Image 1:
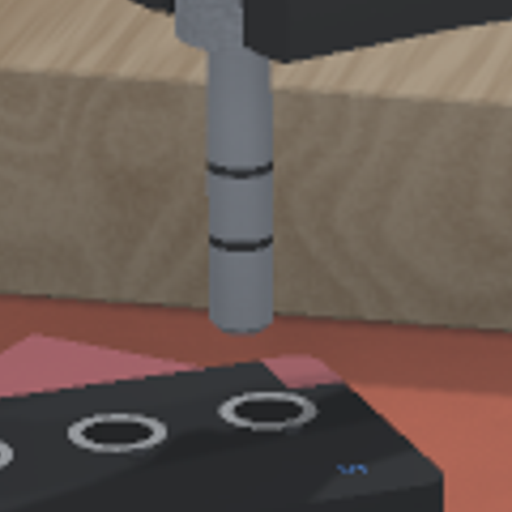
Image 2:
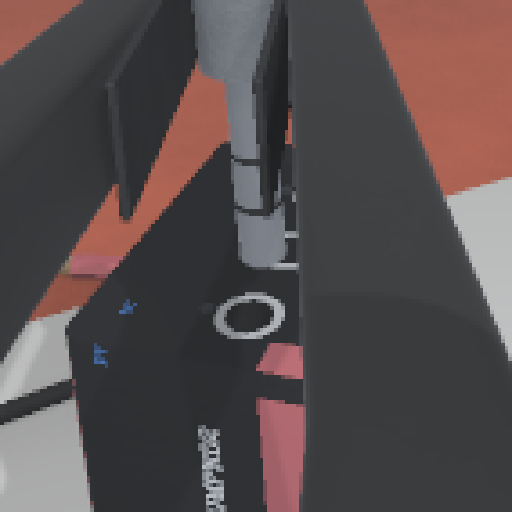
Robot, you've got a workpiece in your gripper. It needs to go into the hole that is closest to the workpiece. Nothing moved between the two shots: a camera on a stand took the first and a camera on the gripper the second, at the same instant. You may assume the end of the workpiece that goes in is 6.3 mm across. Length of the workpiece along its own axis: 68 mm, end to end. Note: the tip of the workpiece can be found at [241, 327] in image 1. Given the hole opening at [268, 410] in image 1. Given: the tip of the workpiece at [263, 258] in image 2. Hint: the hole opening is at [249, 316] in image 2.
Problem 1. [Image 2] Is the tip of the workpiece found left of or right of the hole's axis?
Right

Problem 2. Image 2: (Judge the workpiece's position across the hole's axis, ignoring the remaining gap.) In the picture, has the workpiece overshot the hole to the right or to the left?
It has overshot to the right.

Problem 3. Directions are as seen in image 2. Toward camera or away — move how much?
0.9 mm toward the camera.

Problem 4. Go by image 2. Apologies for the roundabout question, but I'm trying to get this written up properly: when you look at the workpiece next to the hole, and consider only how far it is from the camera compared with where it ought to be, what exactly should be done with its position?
Move it closer to the camera
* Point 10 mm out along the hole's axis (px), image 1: [266, 315]
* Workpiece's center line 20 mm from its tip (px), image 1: [239, 133]
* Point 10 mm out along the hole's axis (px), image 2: [244, 254]
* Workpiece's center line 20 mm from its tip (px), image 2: [253, 130]
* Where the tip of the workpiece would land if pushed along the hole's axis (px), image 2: [267, 309]
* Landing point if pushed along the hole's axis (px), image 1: [243, 406]
